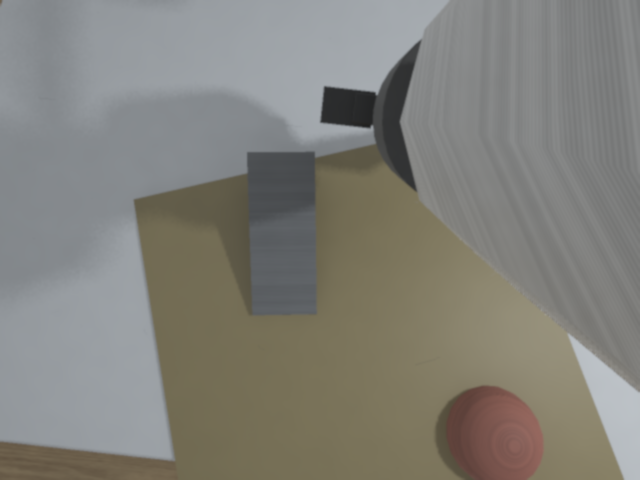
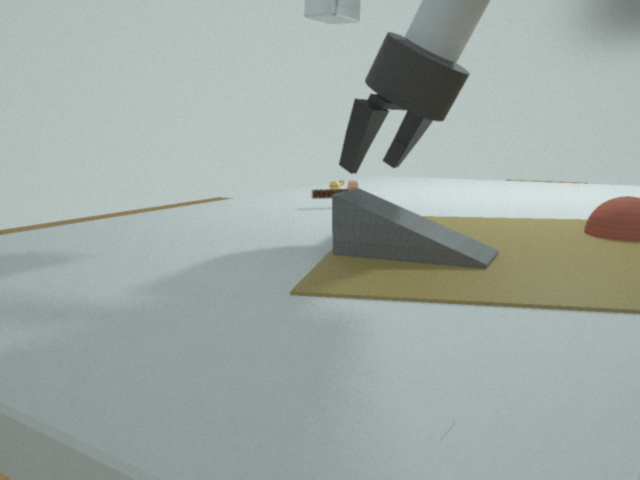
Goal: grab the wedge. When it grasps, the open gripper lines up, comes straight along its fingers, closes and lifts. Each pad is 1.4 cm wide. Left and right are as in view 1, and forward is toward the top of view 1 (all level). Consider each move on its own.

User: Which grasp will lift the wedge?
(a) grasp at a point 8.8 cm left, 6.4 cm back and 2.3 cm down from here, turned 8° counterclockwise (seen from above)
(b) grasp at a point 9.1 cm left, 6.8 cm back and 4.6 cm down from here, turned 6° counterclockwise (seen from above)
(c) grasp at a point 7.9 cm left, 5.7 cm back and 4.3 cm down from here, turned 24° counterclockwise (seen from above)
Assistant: (b)

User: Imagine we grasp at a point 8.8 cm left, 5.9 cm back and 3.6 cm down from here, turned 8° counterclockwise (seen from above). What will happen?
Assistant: It's held firmly, and lifts cleanly.

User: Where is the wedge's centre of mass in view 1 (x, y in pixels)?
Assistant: (283, 217)

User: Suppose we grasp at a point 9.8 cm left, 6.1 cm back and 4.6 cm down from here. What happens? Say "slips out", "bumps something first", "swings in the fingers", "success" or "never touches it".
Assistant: success

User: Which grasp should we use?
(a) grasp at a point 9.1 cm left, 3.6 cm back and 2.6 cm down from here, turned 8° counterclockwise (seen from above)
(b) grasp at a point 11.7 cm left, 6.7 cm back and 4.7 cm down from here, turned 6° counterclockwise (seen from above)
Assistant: (a)

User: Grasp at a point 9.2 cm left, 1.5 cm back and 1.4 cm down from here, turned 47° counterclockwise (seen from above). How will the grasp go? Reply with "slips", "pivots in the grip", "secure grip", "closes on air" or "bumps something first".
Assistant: slips

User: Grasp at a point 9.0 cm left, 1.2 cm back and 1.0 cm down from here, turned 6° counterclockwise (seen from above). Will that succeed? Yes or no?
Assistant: No

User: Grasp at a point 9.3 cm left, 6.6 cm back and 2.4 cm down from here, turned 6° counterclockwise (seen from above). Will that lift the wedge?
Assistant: No.

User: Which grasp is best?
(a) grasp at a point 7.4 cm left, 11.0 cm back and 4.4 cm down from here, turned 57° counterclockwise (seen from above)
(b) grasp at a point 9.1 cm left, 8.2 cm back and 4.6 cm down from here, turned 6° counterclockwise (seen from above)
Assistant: (b)

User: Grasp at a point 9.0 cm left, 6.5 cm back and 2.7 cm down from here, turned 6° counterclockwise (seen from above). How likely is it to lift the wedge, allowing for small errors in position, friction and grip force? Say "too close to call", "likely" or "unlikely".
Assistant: too close to call
